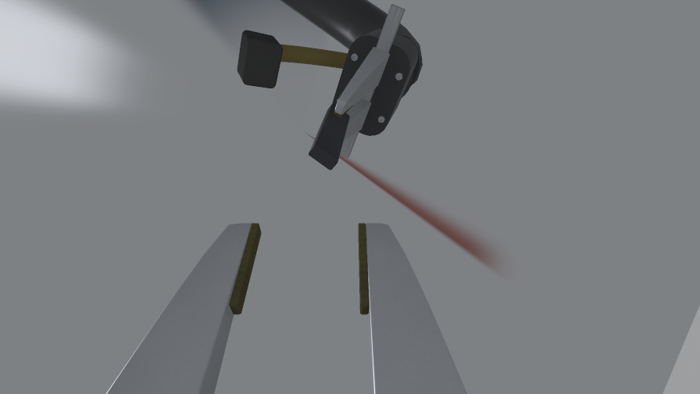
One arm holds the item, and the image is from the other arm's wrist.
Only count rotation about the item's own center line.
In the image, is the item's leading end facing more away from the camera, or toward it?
toward
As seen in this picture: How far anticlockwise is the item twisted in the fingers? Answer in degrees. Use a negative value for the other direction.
-19
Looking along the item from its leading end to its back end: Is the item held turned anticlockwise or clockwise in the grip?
clockwise
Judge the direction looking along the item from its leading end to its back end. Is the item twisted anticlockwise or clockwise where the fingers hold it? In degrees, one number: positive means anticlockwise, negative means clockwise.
-19
